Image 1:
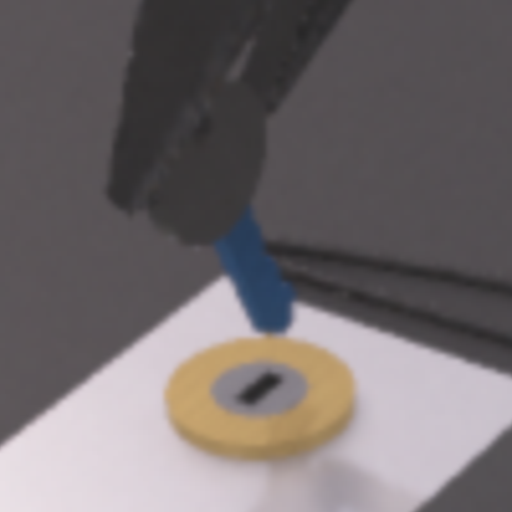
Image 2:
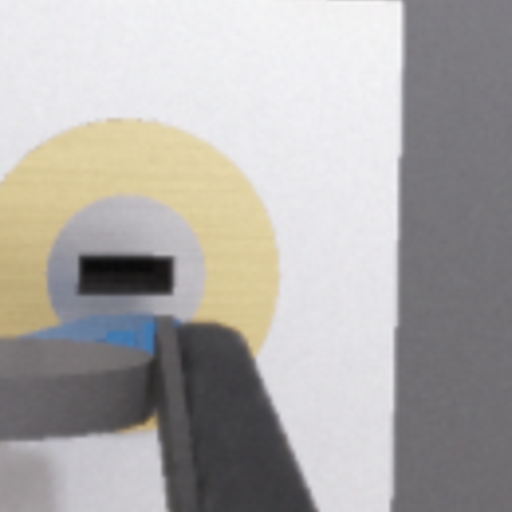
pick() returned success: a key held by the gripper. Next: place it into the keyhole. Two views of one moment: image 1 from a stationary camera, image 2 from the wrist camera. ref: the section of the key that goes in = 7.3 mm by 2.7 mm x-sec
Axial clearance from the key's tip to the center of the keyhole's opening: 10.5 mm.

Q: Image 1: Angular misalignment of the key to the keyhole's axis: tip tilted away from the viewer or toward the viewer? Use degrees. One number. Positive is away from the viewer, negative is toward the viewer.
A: 18

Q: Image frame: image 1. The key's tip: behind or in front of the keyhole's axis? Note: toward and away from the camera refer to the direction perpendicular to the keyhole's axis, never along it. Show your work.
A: Tip at (281, 326), keyhole at (259, 389)
Gap along the axis ≈ 10.5 mm
Pushed straight in, it lands at (286, 392)
Its miss has a component of 4.8 px toward the viewer
Scale that way ≈ 4.17 px/mm
Offset = 4.8 / 4.17 = 1.2 mm
Final answer: In front

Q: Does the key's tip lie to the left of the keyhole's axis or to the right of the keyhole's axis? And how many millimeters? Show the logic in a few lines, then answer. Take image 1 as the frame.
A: Tip at (281, 326), keyhole at (259, 389)
Gap along the axis ≈ 10.5 mm
Pushed straight in, it lands at (286, 392)
Its miss has a component of 26.1 px to the right
Scale that way ≈ 7.39 px/mm
Offset = 26.1 / 7.39 = 3.5 mm
Final answer: 3.5 mm right

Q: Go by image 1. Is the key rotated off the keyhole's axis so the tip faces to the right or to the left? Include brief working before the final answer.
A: Tip at (281, 326)
30 mm back along its center line: (216, 183)
If it were straight, that would be at (266, 131)
The difference has a component of 53.4 px to the left
At about 7.72 px/mm, that's 53.4 / 7.72 = 6.9 mm
Its back end leans asin(6.9 / 30) = 13° that way, so its tip points to the right
Final answer: Right
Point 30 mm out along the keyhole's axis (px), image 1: (244, 198)
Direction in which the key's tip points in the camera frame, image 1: [0.34, 0.71, 0.62]
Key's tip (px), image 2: (149, 331)
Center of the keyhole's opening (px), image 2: (126, 274)
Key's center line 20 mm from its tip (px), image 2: (61, 359)
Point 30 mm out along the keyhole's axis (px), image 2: (153, 310)
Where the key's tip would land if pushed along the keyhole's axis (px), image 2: (140, 317)

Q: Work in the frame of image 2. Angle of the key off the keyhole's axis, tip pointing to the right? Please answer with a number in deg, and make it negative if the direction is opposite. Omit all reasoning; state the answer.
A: 22

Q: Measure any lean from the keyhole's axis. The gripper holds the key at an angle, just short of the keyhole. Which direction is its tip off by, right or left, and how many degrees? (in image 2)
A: Right, 22 degrees
